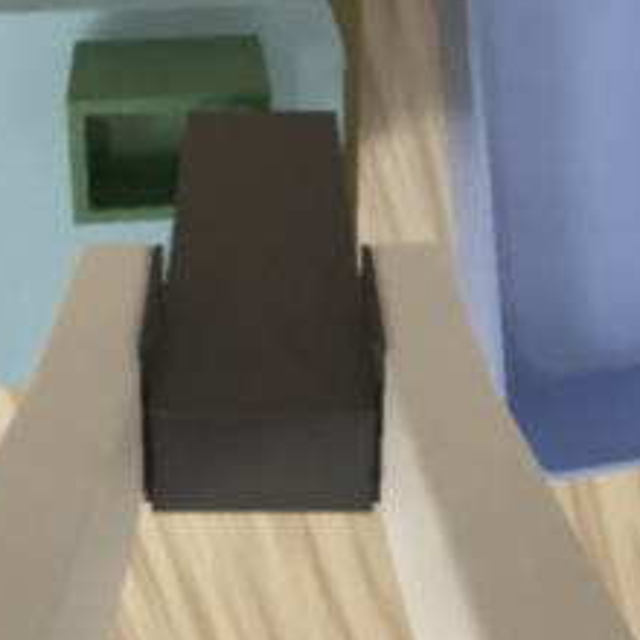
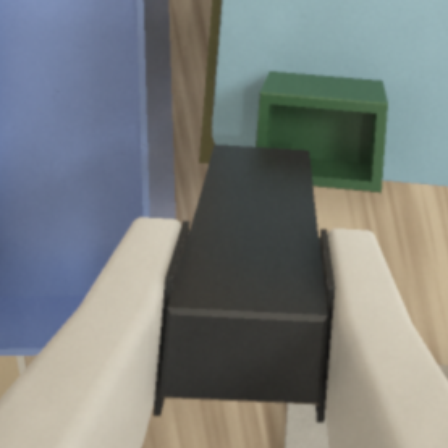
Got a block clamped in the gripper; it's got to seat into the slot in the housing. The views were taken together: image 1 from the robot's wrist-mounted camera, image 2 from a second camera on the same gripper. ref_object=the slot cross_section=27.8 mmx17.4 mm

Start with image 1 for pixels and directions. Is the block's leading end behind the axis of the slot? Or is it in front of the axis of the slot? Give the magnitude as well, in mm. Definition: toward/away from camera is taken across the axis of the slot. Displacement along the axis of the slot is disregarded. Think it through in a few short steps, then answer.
Image 1: leading end at (262, 145), slot at (171, 159)
Image 2: leading end at (259, 172), slot at (320, 142)
Let g be the gap along the axis, d the offset away from image 1's camera, and s the offset to the right in image 1
s ≈ 14.7 mm
In image 1 it looks -1.4 mm out along the axis: 0.48 g + 0.87 d - 0.07 s = -1.4
In image 2 it looks 8.4 mm out along the axis: 0.32 g - 0.94 d + 0.1 s = 8.4
Solving: g = 7.8 mm, d = -4.7 mm
=> In front, 4.7 mm

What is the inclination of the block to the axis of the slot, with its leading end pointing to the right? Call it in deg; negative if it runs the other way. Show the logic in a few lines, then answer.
Leading end at (262, 145)
50 mm back along its center line: (262, 352)
If it were straight, that would be at (300, 351)
The difference has a component of 38.4 px to the left
At about 8.52 px/mm, that's 38.4 / 8.52 = 4.5 mm
Its rear end leans asin(4.5 / 50) = 5° that way, so its leading end points to the right
=> 5

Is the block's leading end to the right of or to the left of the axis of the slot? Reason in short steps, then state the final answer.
Leading end at (262, 145), slot at (171, 159)
Gap along the axis ≈ 7.7 mm
Pushed straight in, it lands at (257, 122)
Its miss has a component of 89.7 px to the right
Scale that way ≈ 6.12 px/mm
Offset = 89.7 / 6.12 = 14.7 mm
=> Right

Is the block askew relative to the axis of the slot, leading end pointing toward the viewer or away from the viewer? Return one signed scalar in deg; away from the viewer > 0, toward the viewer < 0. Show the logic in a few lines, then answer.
Leading end at (262, 145)
50 mm back along its center line: (262, 352)
If it were straight, that would be at (300, 351)
The difference has a component of 3.2 px toward the viewer
At about 7.23 px/mm, that's 3.2 / 7.23 = 0.4 mm
Its rear end leans asin(0.4 / 50) = 0° that way
=> 0
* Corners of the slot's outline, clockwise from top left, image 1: (83, 115), (255, 107), (256, 202), (88, 211)
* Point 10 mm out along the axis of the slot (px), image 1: (172, 191)
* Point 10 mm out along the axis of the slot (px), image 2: (319, 156)
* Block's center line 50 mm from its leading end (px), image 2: (250, 288)
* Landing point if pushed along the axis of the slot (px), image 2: (263, 161)

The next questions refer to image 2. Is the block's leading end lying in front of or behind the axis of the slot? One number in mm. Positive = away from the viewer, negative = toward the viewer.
7.8
